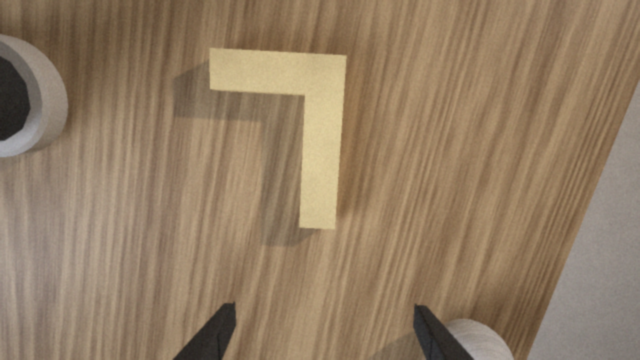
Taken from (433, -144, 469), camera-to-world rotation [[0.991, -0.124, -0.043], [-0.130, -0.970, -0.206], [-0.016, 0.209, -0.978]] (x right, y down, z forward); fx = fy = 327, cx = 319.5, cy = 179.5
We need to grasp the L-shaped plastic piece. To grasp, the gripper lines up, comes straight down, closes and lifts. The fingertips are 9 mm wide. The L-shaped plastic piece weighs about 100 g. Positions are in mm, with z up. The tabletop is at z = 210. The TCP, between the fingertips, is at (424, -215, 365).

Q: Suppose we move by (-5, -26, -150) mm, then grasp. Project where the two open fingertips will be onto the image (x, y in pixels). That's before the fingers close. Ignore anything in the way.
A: (284, 230) and (361, 231)

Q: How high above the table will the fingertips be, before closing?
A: 5 mm

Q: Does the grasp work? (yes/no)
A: no

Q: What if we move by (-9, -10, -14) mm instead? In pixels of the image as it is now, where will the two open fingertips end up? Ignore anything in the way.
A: (229, 316) and (384, 318)

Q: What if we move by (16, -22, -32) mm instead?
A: (297, 310) and (434, 311)

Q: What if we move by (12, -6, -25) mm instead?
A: (282, 288) and (428, 289)

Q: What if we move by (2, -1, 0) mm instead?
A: (242, 315) and (419, 316)
